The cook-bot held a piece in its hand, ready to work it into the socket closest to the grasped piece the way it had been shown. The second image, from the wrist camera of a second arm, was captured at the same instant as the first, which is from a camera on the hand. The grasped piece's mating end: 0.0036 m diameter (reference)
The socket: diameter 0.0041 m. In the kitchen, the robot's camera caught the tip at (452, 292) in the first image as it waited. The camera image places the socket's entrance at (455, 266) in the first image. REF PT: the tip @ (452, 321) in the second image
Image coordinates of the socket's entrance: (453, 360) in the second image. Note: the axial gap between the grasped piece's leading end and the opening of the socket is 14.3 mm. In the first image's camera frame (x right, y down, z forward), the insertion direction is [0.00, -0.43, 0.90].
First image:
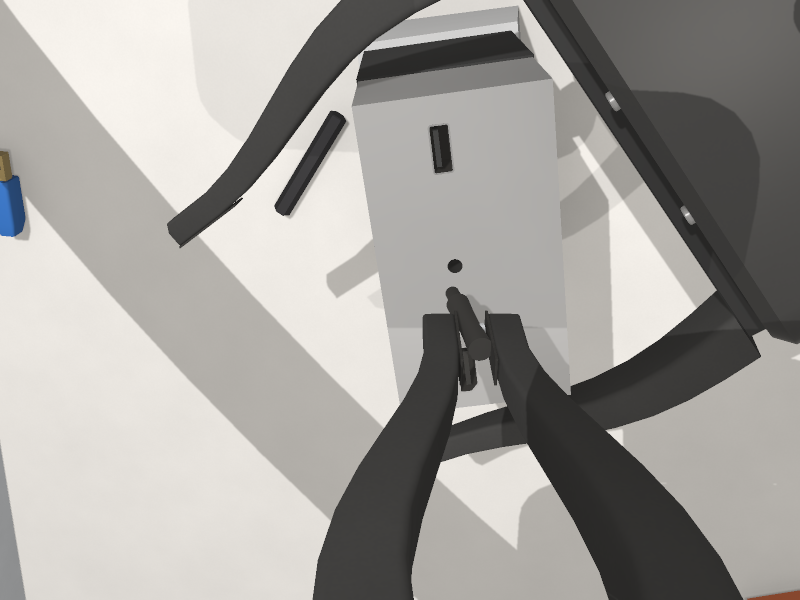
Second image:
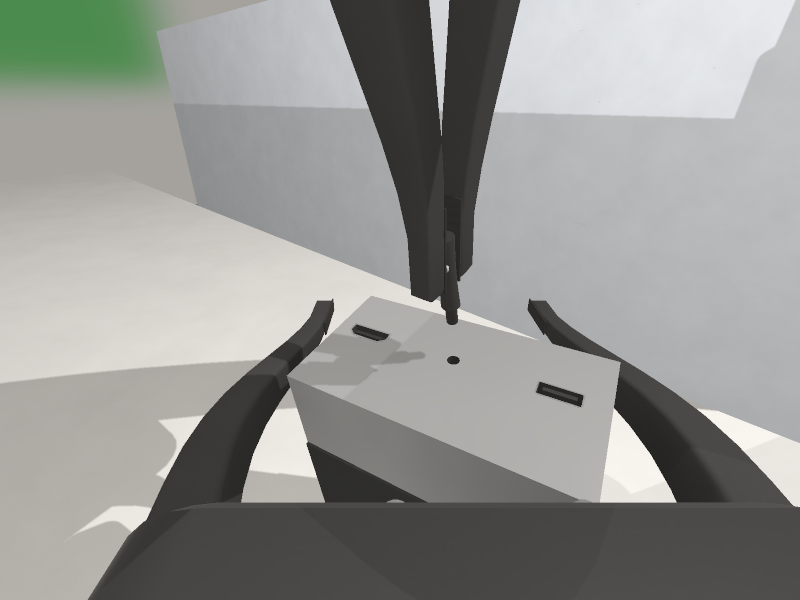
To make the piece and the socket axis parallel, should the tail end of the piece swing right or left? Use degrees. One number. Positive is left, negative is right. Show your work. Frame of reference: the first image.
Tip at (452, 292)
30 mm back along its center line: (480, 347)
If it were straight, that would be at (459, 348)
The difference has a component of 20.5 px right
At about 4.47 px/mm, that's 20.5 / 4.47 = 4.6 mm
Its tail end leans asin(4.6 / 30) = 9° that way, so its tip points left
Answer: +9
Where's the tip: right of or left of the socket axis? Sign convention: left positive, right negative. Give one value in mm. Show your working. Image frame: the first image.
Tip at (452, 292), socket at (455, 266)
Gap along the axis ≈ 14.3 mm
Pushed straight in, it lands at (449, 270)
Its miss has a component of 6.5 px left
Scale that way ≈ 3.68 px/mm
Offset = 6.5 / 3.68 = 1.8 mm
Answer: +1.8
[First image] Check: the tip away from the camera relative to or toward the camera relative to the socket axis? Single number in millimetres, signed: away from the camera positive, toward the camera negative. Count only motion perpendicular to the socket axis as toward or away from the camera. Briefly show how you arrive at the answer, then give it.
The first image: tip at (452, 292), socket at (455, 266)
The second image: tip at (452, 321), socket at (453, 360)
Let g be the gap along the axis, d the offset away from the first image's camera, and s the offset to the right in the first image
s ≈ -1.8 mm
In the first image it looks 6.6 mm out along the axis: 0.39 g + 0.92 d + 0.01 s = 6.6
In the second image it looks 11.8 mm out along the axis: 0.73 g + 0.25 d - 0.64 s = 11.8
Solving: g = 14.2 mm, d = 1.2 mm
Answer: +1.2
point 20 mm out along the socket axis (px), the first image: (459, 297)
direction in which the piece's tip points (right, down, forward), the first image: [-0.15, -0.42, 0.89]
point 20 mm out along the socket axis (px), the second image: (453, 310)
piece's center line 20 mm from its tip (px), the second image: (446, 270)
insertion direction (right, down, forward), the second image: [0.07, 0.83, 0.55]
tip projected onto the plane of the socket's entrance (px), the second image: (452, 355)
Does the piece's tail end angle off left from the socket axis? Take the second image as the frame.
yes
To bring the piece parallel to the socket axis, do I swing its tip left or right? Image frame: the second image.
left
